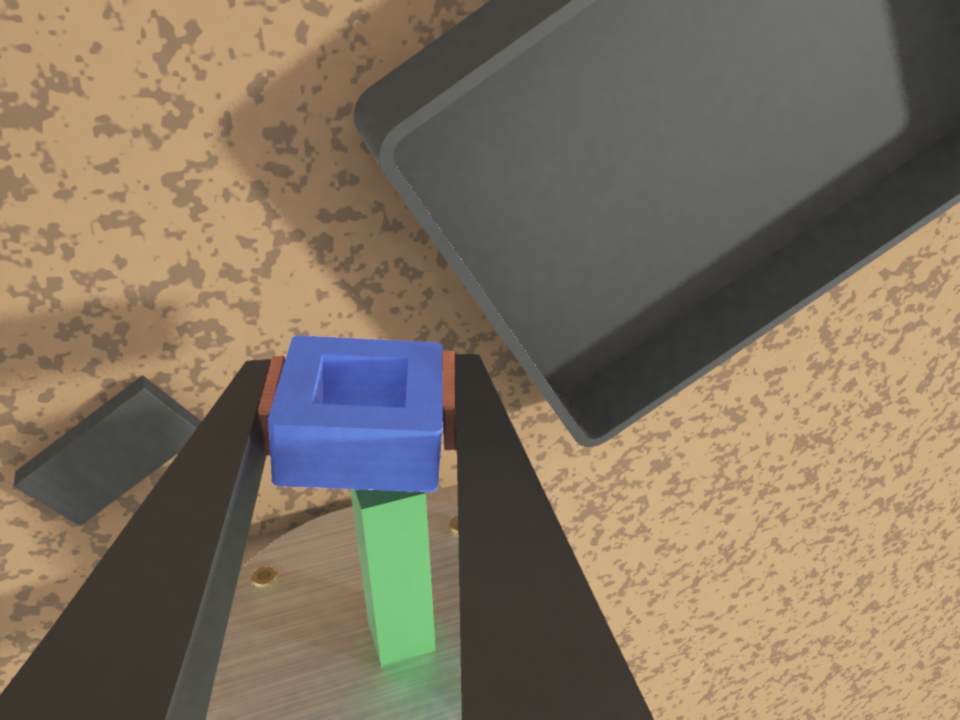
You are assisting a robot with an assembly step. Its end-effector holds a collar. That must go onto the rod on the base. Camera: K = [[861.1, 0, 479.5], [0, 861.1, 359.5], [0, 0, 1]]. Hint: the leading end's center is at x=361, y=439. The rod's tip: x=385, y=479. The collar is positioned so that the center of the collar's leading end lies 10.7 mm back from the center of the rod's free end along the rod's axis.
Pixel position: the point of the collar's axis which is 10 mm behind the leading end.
x=361, y=393
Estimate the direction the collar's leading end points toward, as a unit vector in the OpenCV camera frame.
[-0.08, 0.85, 0.53]
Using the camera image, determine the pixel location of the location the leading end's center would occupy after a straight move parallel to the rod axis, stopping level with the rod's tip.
x=366, y=483
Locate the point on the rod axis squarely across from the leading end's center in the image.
x=381, y=436
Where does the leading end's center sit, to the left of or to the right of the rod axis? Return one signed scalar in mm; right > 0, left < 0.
-3.6
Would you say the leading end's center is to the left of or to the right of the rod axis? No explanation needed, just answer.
Left
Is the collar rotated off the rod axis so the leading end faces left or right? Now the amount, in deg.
Left, 5.8°
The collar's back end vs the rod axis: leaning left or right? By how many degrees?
Right, 5.8°
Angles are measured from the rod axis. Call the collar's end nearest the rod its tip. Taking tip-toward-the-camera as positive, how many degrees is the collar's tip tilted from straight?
3.3 degrees
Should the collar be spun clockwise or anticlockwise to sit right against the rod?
anticlockwise
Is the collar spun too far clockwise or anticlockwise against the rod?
clockwise
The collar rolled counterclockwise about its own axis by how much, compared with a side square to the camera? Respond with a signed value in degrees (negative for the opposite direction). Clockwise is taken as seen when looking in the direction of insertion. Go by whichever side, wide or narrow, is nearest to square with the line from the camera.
-4.1
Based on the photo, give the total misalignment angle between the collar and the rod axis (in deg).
6.7°
